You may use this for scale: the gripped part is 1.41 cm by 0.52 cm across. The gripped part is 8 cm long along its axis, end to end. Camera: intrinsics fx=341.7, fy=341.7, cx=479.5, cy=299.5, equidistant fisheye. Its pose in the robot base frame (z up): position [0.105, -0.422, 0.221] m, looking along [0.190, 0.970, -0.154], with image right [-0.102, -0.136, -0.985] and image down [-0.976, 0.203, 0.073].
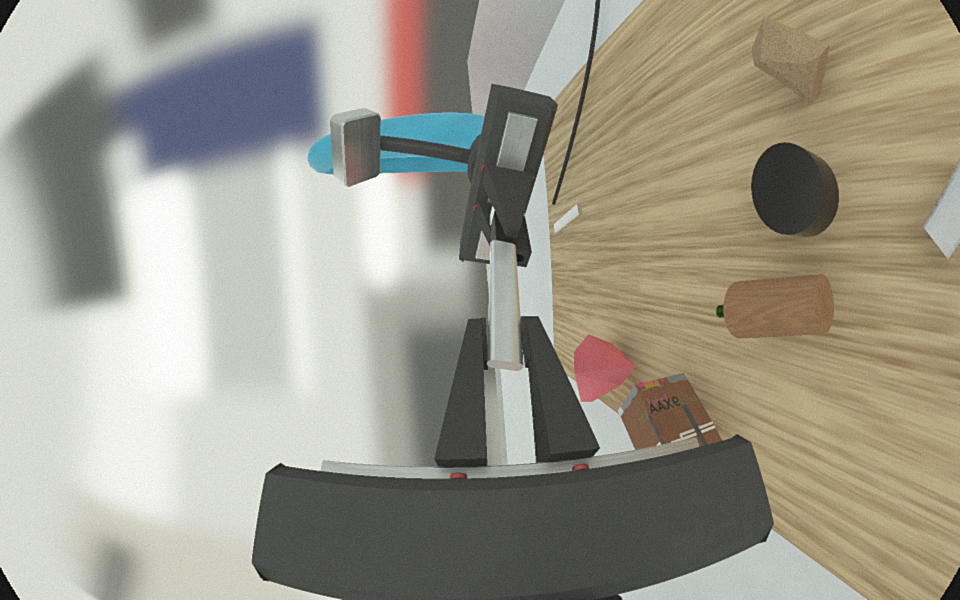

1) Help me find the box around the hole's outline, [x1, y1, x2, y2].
[499, 252, 524, 262]

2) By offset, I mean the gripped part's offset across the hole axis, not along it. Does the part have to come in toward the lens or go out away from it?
out

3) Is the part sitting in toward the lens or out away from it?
in

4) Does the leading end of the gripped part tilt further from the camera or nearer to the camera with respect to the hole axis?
further

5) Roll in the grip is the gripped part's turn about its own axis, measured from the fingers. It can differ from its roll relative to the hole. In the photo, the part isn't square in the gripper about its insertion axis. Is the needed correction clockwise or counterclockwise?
Counterclockwise

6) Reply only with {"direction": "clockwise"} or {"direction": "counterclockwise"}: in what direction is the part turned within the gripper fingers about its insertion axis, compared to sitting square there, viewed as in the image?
{"direction": "clockwise"}

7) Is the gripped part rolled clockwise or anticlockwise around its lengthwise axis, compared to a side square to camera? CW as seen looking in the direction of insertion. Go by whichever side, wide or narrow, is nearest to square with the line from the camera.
clockwise

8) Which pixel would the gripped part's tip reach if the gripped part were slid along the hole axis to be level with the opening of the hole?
[503, 245]

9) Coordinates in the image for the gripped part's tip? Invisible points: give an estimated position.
[503, 245]

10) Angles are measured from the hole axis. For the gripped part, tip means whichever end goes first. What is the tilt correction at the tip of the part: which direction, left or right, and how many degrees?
Left, 2°

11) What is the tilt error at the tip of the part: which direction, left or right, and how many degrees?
Right, 2°

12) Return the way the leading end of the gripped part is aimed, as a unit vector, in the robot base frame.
[0.80, 0.56, -0.20]

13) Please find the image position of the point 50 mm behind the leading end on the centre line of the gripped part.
[504, 310]

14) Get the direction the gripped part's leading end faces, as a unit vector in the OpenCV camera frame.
[0.04, -0.68, 0.73]

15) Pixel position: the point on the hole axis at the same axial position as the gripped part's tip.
[511, 257]

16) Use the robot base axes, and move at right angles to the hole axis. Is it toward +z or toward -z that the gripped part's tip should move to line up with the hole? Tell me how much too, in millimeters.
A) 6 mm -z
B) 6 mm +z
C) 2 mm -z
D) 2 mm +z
A

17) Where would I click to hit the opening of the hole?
[511, 257]

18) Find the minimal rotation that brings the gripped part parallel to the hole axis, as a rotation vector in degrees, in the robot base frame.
[1, -2, -2]

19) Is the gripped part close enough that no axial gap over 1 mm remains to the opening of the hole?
yes
